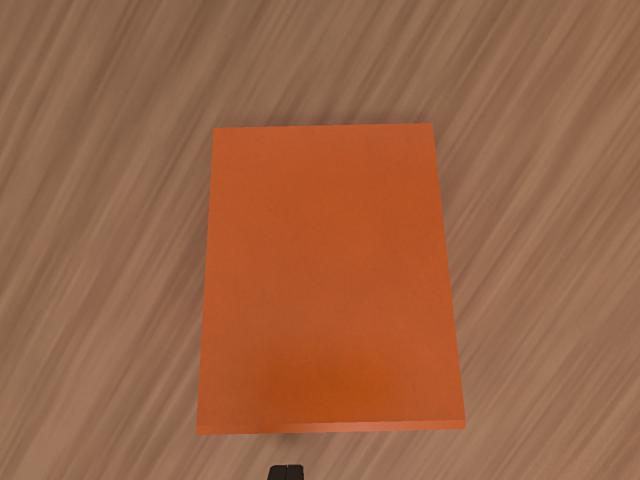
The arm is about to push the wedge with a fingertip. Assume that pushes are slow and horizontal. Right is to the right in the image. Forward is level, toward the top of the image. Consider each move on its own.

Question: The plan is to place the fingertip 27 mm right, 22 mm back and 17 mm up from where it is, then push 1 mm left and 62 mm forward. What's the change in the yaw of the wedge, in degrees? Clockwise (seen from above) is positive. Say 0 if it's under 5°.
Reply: -12

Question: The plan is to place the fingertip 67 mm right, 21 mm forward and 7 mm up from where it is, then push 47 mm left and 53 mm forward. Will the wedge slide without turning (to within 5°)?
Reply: No

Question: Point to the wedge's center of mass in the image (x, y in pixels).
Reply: (326, 293)

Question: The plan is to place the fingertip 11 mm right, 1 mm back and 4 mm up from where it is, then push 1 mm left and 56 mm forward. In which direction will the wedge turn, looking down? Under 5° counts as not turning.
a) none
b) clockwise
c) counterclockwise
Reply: a

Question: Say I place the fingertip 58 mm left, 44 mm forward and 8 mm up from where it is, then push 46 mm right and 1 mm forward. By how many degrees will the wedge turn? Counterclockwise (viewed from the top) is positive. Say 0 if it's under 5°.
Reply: 0

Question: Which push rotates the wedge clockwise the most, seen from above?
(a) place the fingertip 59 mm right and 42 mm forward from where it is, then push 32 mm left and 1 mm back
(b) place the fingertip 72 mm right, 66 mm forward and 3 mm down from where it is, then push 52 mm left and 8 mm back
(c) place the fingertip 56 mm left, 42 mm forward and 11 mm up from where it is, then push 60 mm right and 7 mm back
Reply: (a)

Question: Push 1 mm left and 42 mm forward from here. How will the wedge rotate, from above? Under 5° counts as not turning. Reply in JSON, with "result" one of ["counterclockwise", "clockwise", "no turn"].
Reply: {"result": "clockwise"}

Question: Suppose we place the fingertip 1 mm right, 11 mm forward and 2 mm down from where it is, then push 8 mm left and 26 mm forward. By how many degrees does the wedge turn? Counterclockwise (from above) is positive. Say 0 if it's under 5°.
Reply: -14

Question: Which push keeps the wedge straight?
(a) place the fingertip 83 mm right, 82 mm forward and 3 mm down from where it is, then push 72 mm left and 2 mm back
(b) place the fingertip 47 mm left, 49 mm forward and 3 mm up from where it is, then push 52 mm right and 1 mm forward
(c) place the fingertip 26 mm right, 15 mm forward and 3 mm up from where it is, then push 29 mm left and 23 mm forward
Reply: (b)
